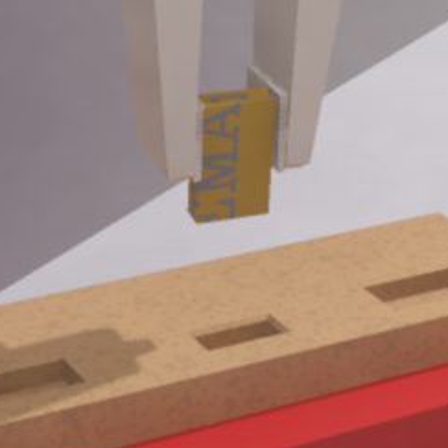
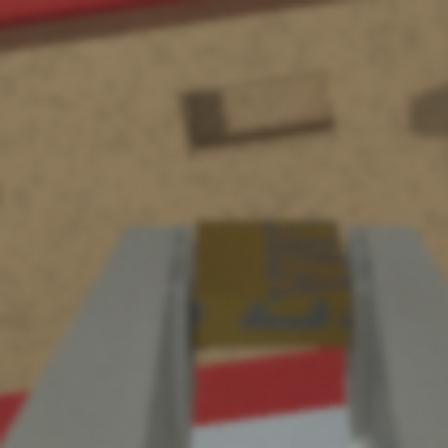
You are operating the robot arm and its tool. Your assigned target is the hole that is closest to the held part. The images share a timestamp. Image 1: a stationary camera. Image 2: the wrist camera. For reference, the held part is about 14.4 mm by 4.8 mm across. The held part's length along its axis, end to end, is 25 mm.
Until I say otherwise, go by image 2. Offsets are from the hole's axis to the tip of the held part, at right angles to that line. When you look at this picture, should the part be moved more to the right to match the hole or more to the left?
left
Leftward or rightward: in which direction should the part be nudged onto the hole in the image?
Leftward
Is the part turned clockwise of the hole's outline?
Yes.
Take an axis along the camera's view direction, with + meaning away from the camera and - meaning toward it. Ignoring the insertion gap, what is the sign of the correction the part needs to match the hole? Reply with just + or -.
-
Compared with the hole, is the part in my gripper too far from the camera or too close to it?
It's too far from the camera.
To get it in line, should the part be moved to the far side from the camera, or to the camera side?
To the camera side, 6.3 mm.
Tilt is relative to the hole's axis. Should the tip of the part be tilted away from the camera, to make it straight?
No
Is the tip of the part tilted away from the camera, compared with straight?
Yes
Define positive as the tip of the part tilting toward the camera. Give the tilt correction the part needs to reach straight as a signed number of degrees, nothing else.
6
